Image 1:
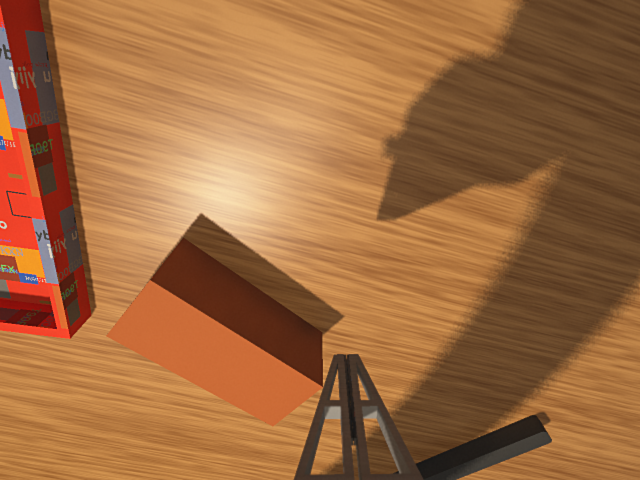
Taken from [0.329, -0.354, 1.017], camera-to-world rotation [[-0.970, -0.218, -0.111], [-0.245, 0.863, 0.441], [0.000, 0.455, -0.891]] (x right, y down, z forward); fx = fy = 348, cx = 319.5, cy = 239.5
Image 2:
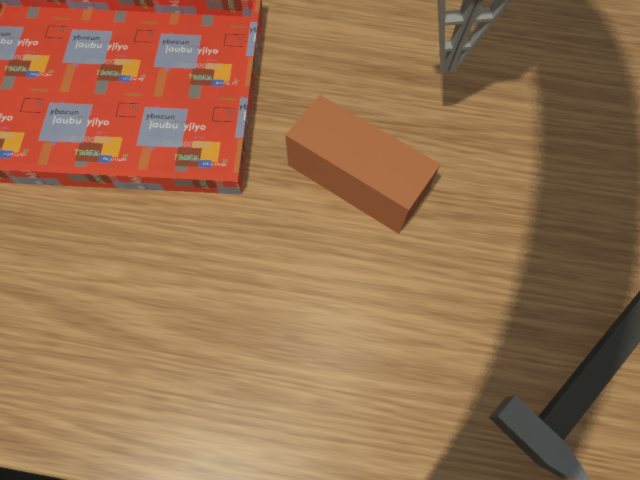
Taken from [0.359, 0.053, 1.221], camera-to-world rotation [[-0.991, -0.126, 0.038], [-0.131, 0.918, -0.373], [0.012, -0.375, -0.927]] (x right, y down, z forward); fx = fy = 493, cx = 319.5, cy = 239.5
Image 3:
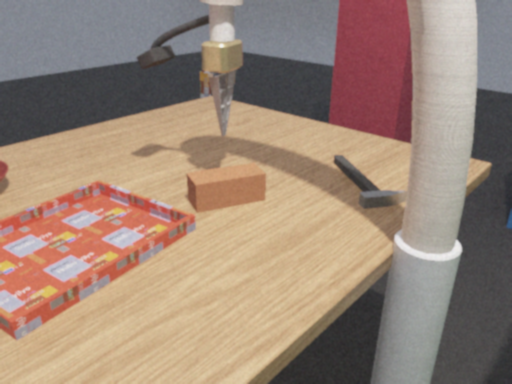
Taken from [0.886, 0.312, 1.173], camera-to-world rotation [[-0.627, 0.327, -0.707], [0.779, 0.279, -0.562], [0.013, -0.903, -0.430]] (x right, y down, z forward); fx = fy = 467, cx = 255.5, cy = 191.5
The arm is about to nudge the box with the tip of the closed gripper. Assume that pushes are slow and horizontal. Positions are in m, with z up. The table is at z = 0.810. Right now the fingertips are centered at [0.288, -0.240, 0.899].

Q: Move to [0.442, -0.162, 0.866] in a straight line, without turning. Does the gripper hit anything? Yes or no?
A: No
